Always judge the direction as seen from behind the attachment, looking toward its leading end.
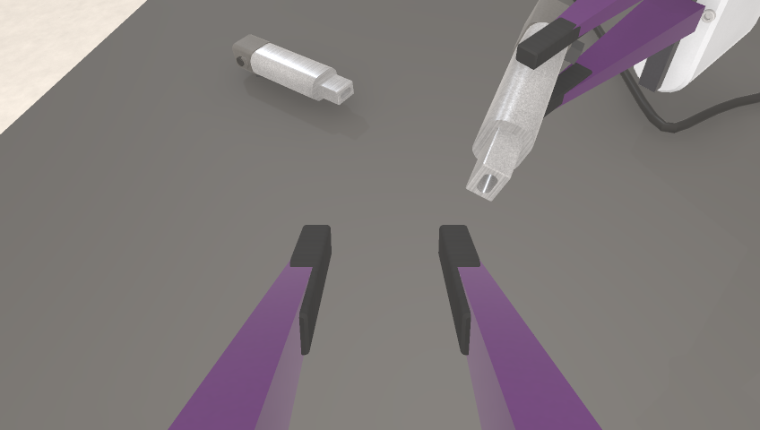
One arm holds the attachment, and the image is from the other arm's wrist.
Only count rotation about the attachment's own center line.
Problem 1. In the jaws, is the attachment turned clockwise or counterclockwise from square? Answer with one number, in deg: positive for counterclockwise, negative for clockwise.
20
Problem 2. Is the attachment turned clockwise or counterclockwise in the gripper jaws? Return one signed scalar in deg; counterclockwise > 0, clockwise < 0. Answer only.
20
